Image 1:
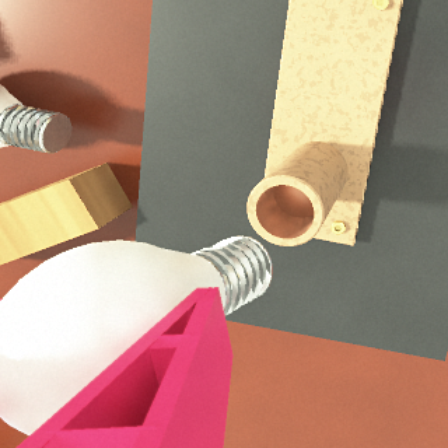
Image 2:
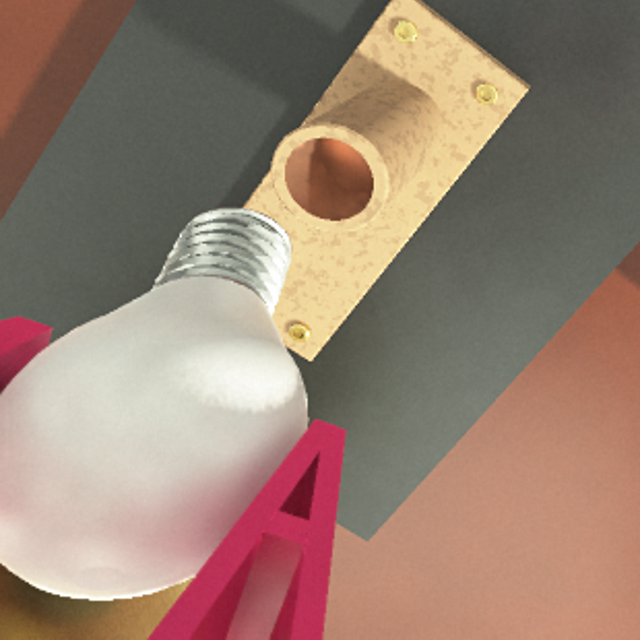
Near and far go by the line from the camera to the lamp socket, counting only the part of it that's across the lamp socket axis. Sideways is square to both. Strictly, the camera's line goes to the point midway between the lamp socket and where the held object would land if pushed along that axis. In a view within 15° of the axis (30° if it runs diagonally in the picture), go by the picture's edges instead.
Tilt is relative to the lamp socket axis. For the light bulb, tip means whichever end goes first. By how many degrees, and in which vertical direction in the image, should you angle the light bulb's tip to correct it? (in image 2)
20.4° down
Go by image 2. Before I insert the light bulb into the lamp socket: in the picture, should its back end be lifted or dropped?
Lifted
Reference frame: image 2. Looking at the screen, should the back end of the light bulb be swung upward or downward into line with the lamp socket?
upward
